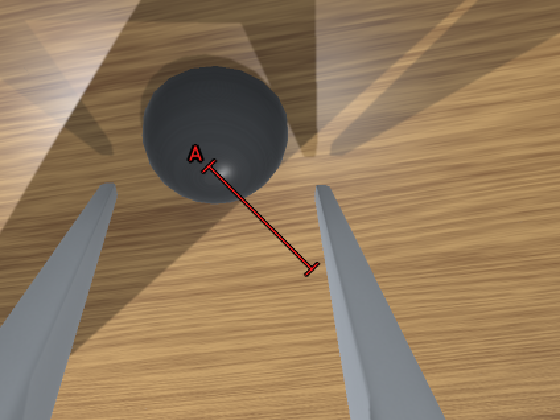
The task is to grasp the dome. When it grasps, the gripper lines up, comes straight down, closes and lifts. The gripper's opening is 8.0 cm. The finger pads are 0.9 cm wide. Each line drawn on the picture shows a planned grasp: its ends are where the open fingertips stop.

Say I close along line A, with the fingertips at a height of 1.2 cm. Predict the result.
A finger hits the dome on the way in.
